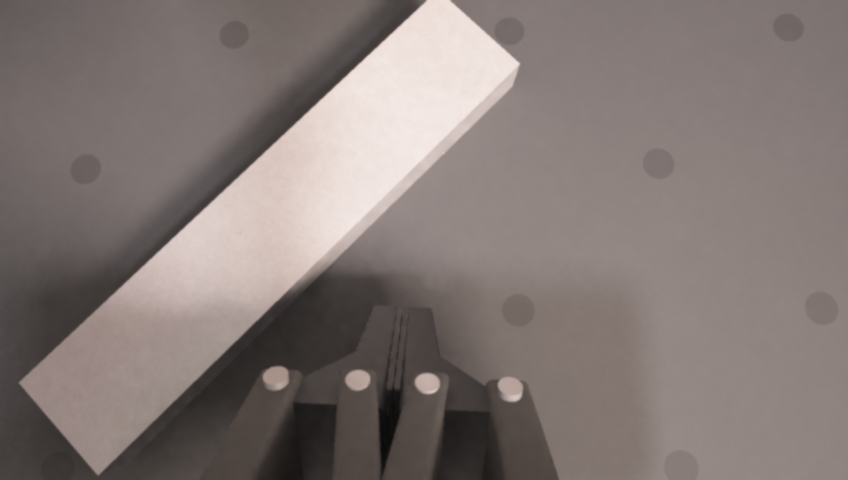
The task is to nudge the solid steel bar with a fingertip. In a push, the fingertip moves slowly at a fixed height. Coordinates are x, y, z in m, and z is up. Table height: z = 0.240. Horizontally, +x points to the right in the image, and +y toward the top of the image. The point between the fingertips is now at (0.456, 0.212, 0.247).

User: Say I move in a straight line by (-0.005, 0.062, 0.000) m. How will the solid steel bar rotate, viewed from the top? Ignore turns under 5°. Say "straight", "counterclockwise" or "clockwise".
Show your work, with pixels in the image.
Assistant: The push goes from (402, 344) to (385, 97).
In the image, it goes mostly up.
The center of mass is at (286, 221).
The push's line passes right of the center of mass.
Pushing up, right of the center of mass, turns it counterclockwise.
Answer: counterclockwise
